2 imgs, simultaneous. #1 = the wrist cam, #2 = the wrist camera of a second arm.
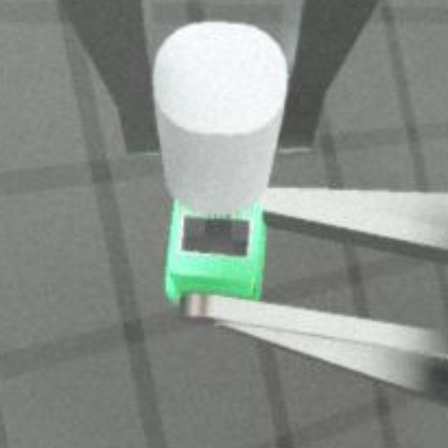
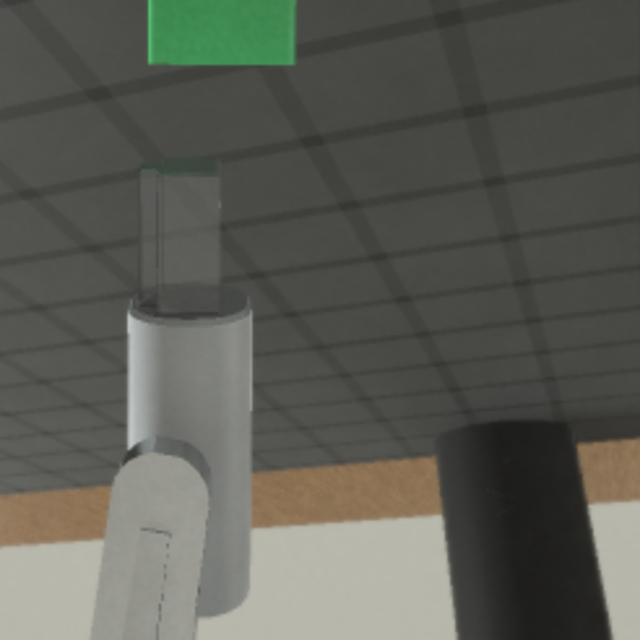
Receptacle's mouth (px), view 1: (215, 235)
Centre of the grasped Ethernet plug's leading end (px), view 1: (216, 199)
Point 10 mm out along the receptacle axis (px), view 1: (215, 220)
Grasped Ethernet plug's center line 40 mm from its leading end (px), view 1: (219, 104)
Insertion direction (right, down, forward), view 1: [0.02, 0.24, 0.97]
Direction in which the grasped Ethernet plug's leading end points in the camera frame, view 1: [0.01, 0.23, 0.97]
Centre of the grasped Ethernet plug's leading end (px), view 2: (189, 165)
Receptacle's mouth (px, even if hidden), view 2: (218, 59)
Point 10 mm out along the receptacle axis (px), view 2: (217, 151)
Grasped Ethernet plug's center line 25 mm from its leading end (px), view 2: (190, 387)
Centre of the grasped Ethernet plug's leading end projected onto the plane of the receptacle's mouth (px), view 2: (190, 59)
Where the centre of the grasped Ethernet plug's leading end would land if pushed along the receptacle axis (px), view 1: (216, 218)

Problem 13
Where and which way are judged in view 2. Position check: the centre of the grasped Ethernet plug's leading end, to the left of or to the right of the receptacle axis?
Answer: Left

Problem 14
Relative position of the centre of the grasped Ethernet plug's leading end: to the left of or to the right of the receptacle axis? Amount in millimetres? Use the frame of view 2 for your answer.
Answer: Left, 3.1 mm

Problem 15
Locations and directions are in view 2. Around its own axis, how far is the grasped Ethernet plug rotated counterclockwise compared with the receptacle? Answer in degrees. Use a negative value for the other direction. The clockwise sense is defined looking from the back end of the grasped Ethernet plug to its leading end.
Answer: +2
